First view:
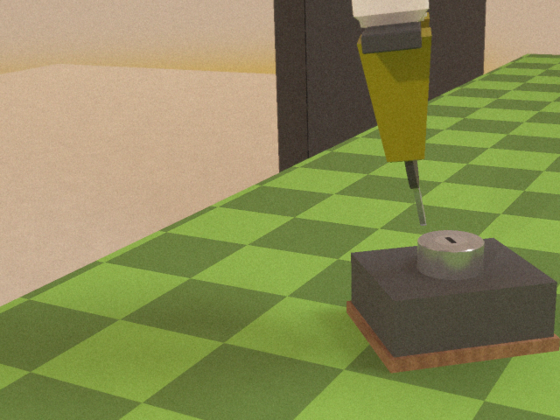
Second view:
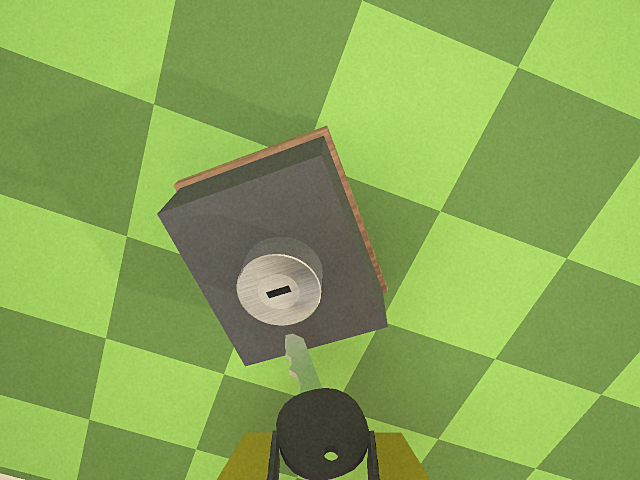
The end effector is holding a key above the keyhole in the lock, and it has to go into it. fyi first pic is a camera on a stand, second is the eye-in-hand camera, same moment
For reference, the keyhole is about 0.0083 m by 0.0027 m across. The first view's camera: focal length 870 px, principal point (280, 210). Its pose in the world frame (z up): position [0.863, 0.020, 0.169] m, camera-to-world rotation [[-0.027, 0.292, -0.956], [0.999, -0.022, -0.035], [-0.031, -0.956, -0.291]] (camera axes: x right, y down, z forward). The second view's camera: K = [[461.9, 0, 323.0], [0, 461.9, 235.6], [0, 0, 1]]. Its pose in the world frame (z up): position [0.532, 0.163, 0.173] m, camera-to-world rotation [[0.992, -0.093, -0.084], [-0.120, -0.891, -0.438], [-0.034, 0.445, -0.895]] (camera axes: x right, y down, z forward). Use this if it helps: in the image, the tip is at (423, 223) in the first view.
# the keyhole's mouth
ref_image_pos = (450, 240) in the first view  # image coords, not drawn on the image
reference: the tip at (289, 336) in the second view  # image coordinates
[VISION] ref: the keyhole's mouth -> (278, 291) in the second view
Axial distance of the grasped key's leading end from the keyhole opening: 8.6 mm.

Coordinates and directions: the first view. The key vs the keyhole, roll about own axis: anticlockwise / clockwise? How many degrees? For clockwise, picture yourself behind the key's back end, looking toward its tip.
21° clockwise
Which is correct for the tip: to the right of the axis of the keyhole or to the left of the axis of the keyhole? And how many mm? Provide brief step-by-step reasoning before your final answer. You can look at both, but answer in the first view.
Tip at (423, 223), keyhole at (450, 240)
Gap along the axis ≈ 8.6 mm
Pushed straight in, it lands at (423, 242)
Its miss has a component of 27.4 px to the left
Scale that way ≈ 2.34 px/mm
Offset = 27.4 / 2.34 = 11.7 mm
Answer: 11.7 mm left
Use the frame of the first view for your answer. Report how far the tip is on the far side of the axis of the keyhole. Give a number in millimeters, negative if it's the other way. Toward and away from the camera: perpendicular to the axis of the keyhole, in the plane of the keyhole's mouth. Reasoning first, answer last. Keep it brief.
The first view: tip at (423, 223), keyhole at (450, 240)
The second view: tip at (289, 336), keyhole at (278, 291)
Let g be the gap along the axis, d the offset away from the first view's camera, and s the offset to the right in the first view
s ≈ -11.7 mm
In the first view it looks 6.7 mm out along the axis: 0.95 g + 0.32 d + 0.01 s = 6.7
In the second view it looks 6.5 mm across the axis (right is positive): -0.98 d - 0.19 s = 6.5
Solving: g = 8.6 mm, d = -4.4 mm
Answer: -4.4
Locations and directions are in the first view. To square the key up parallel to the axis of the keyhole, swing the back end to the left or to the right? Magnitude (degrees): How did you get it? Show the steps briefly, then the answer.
Tip at (423, 223)
30 mm back along its center line: (412, 167)
If it were straight, that would be at (424, 155)
The difference has a component of 11.7 px to the left
At about 2.44 px/mm, that's 11.7 / 2.44 = 4.8 mm
Its back end leans asin(4.8 / 30) = 9° that way, so its tip points to the right
Answer: 9° right
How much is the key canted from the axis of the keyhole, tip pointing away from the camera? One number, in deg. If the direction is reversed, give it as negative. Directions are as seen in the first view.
21
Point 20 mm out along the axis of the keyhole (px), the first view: (451, 196)
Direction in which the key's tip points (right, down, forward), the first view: [0.25, 0.78, 0.57]
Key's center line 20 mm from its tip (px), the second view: (306, 386)
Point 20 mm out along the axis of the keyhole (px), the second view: (270, 329)
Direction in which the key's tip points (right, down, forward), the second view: [-0.31, -0.57, 0.76]
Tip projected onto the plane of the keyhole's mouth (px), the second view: (291, 320)
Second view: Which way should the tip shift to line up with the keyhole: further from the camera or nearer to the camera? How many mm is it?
10.9 mm nearer
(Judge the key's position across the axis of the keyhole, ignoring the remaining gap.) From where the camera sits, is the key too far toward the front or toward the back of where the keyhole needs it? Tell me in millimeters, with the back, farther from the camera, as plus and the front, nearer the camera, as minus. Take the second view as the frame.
+10.9 mm
